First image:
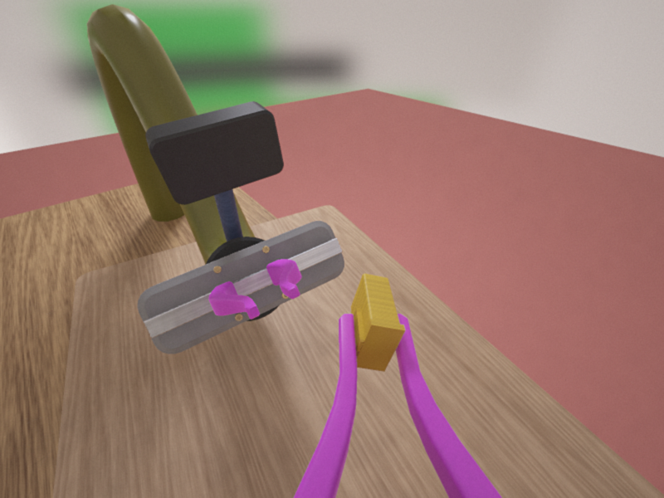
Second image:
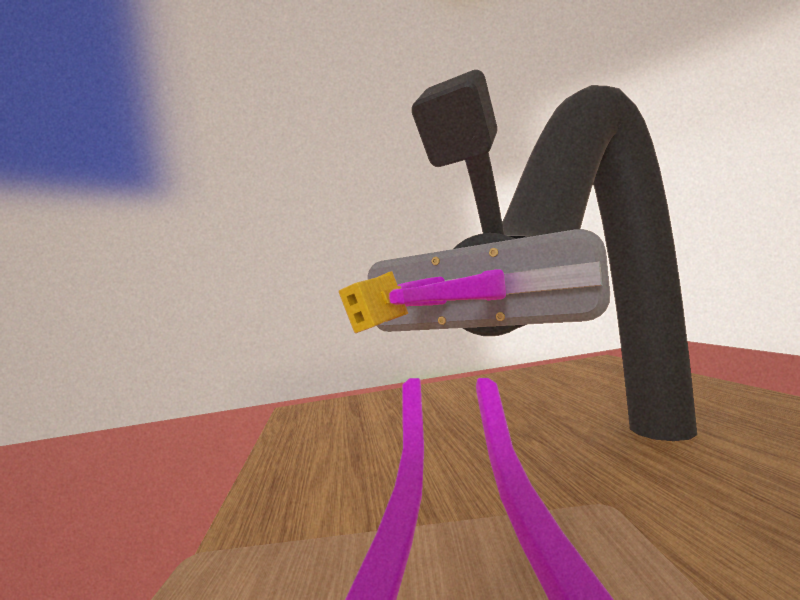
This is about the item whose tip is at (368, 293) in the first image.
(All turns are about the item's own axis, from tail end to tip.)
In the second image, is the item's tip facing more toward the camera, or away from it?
toward
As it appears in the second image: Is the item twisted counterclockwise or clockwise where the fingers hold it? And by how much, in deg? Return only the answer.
counterclockwise, 14°
